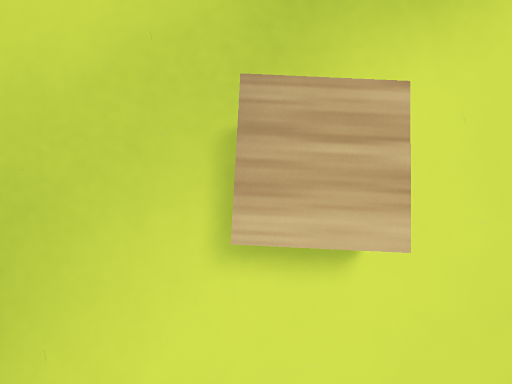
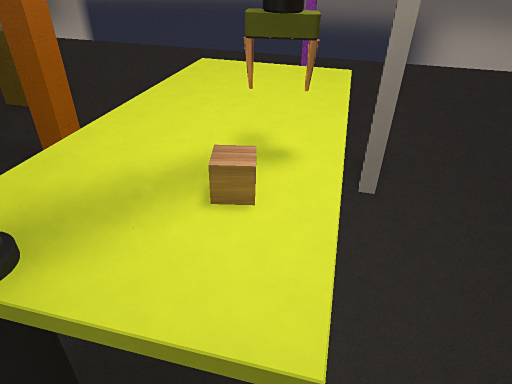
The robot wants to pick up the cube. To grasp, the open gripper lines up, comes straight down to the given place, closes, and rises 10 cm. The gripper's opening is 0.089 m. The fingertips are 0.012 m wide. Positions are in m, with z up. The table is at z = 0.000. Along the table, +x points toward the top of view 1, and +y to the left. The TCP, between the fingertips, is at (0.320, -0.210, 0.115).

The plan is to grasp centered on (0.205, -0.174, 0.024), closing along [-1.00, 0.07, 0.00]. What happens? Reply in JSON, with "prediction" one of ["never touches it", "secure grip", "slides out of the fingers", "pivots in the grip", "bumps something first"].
{"prediction": "bumps something first"}
